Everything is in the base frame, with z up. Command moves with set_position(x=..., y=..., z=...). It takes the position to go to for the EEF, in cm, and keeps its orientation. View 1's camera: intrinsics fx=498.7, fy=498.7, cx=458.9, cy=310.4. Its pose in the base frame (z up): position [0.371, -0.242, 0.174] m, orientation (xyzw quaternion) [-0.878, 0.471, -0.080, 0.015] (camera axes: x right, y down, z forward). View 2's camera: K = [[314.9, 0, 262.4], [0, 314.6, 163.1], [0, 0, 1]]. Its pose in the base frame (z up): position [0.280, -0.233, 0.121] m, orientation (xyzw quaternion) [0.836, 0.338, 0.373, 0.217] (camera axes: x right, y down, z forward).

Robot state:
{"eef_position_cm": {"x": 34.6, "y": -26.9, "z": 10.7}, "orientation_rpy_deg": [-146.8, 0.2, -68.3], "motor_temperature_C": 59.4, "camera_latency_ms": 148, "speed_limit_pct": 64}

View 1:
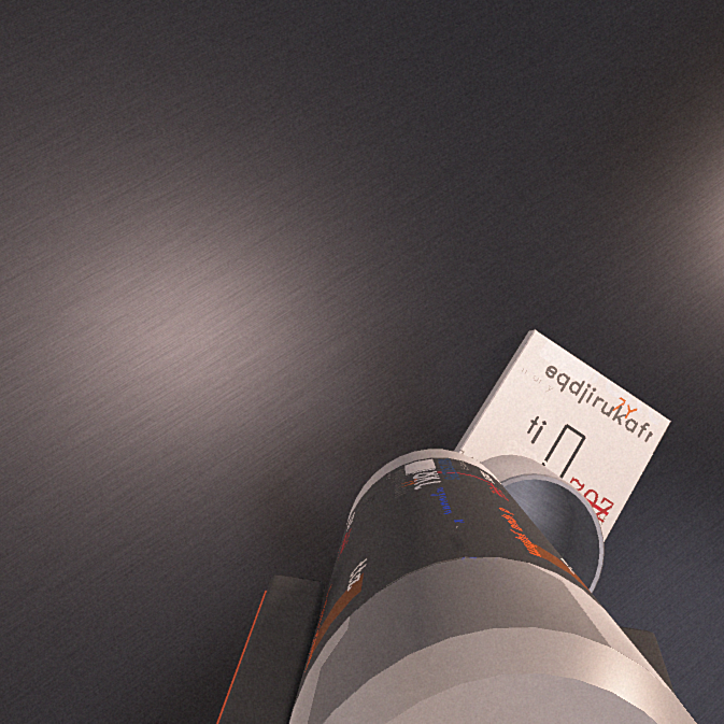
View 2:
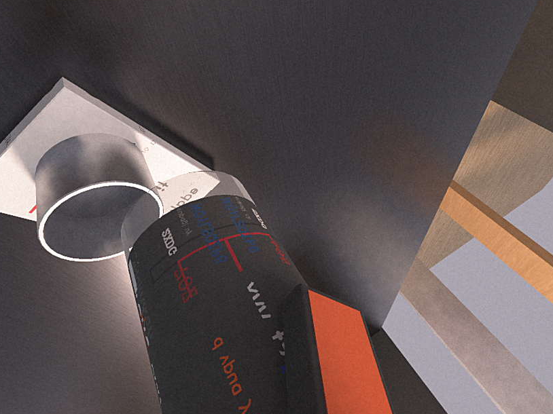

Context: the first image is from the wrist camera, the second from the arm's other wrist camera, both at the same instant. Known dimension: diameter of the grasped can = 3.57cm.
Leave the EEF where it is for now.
set_position(x=34.6, y=-26.9, z=10.7)
